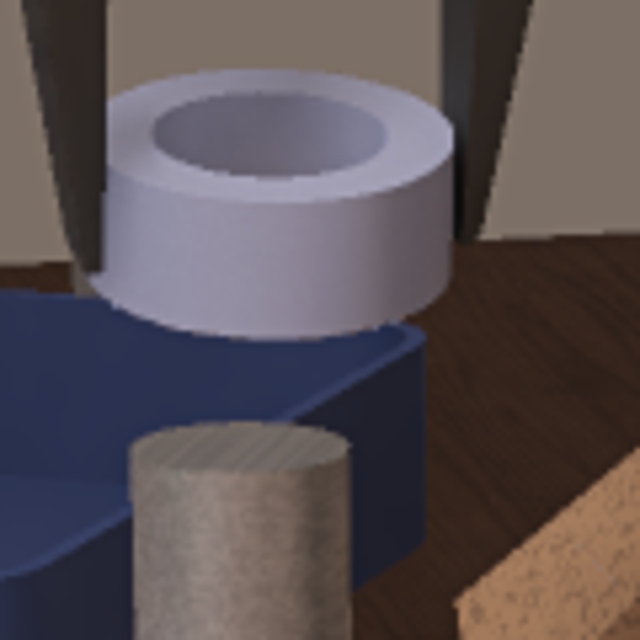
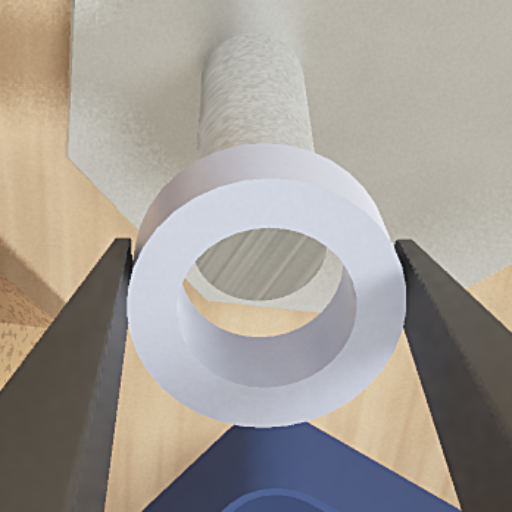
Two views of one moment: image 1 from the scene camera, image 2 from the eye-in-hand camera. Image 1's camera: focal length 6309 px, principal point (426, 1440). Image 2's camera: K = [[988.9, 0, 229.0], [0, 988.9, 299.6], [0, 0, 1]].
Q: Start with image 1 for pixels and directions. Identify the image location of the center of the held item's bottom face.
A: (268, 269)
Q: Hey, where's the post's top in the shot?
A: (239, 447)
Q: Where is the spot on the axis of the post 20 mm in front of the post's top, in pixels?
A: (236, 257)
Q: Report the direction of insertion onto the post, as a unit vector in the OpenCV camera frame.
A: [0.01, 0.93, 0.38]
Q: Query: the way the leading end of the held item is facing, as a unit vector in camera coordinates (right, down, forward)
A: [-0.02, 0.84, 0.53]
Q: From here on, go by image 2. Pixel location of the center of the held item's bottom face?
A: (261, 265)
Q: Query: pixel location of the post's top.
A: (259, 247)
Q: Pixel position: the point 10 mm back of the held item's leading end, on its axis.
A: (265, 295)
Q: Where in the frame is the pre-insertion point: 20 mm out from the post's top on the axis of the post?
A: (262, 320)
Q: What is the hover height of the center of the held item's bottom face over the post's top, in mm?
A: 21
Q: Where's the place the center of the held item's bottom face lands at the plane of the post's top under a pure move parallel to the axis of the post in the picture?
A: (258, 192)
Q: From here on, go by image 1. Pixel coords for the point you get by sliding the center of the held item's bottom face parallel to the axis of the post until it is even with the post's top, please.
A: (271, 470)
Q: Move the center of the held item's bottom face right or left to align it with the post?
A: Left
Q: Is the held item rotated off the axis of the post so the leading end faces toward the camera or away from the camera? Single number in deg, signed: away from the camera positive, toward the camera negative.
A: 10.1
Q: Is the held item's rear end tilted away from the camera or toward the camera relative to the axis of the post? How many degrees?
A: 10.1 degrees toward
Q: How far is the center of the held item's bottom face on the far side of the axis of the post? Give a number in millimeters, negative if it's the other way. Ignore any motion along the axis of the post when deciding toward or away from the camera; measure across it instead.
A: -10
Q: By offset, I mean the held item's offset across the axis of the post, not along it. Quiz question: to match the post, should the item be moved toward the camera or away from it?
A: Away from it
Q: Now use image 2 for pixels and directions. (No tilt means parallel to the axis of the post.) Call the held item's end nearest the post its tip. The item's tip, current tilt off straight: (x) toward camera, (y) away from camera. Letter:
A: y
